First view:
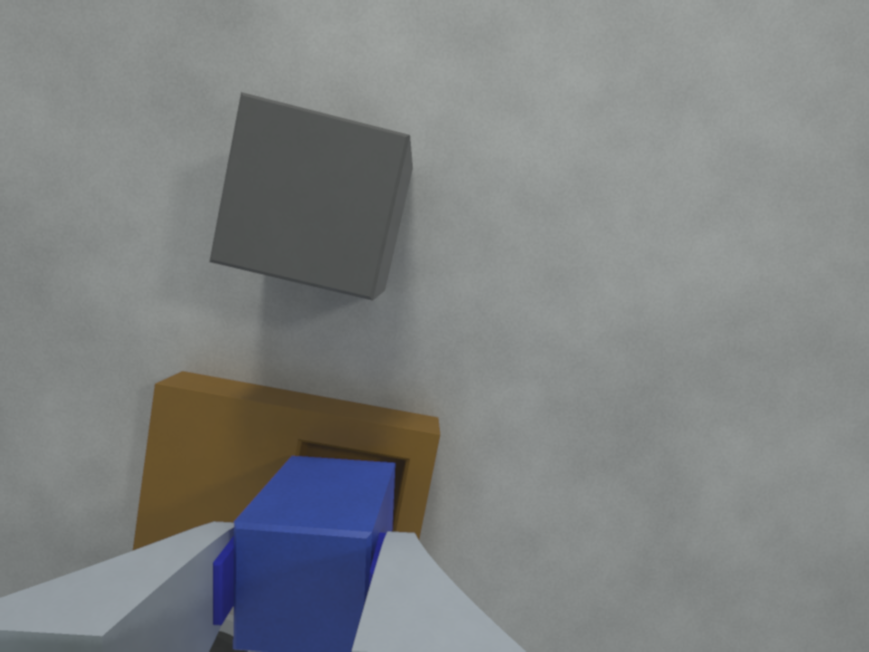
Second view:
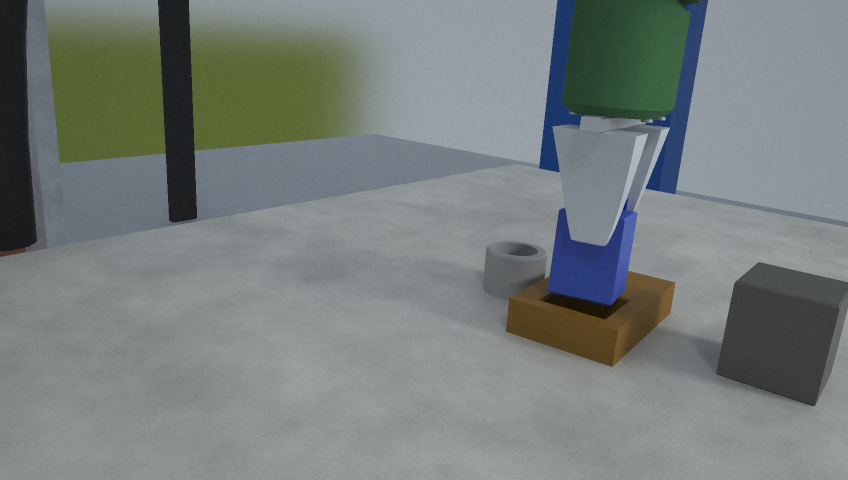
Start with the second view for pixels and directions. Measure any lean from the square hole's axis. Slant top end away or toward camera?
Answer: toward

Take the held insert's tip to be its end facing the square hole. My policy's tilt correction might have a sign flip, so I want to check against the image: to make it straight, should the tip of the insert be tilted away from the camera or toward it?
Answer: The tip should be tilted away from the camera.
